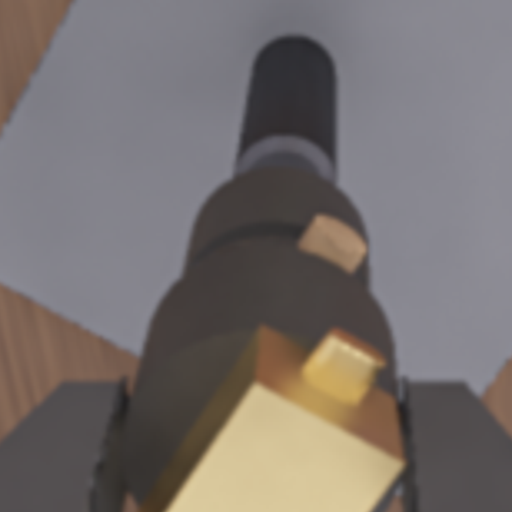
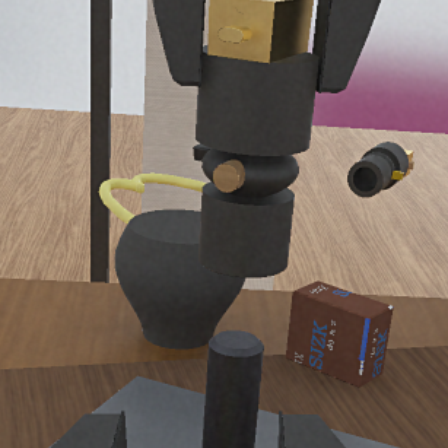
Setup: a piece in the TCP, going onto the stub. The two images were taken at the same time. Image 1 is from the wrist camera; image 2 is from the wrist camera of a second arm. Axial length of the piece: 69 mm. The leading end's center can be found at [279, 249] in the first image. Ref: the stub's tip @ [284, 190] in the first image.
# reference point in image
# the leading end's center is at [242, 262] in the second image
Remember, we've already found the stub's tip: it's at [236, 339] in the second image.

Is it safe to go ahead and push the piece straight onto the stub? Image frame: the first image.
Yes. It's lined up and straight, so push it straight on.
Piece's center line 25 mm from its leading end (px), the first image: [272, 330]
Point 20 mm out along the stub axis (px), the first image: [279, 241]
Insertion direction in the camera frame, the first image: [0.01, -0.44, 0.90]
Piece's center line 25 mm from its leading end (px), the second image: [250, 172]
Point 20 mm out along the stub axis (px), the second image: [242, 274]
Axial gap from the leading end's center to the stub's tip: 23.7 mm
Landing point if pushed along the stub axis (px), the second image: [236, 339]
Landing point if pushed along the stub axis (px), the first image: [284, 187]
